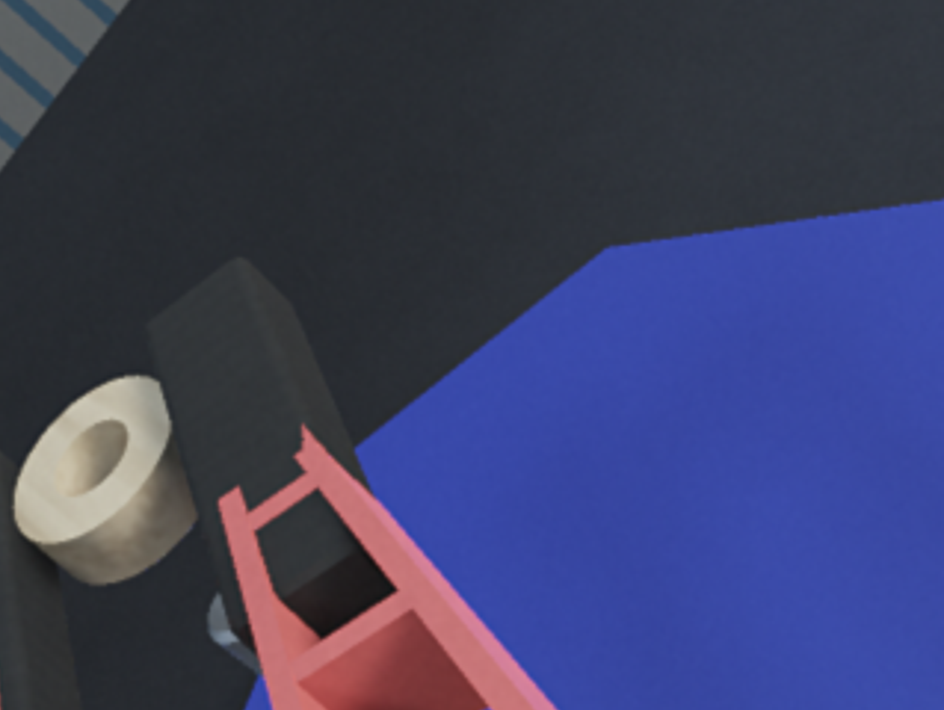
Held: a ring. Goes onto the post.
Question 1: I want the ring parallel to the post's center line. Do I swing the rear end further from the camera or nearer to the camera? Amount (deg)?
further, 1°

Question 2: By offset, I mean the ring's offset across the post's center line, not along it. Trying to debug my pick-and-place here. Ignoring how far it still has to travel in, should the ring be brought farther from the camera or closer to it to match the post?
Closer

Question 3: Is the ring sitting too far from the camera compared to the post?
Yes

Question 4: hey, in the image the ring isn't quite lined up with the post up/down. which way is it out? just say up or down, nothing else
up

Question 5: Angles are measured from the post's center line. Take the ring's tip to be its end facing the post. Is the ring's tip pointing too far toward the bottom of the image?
Yes

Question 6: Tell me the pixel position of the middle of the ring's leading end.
(139, 501)

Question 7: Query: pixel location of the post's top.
(231, 605)

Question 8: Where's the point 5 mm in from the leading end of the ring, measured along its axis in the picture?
(100, 466)

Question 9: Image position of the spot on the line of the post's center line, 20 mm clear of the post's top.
(61, 473)

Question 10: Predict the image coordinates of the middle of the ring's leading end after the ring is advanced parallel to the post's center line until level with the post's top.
(221, 566)

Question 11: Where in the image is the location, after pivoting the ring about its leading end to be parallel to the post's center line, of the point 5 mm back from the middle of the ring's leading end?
(97, 468)
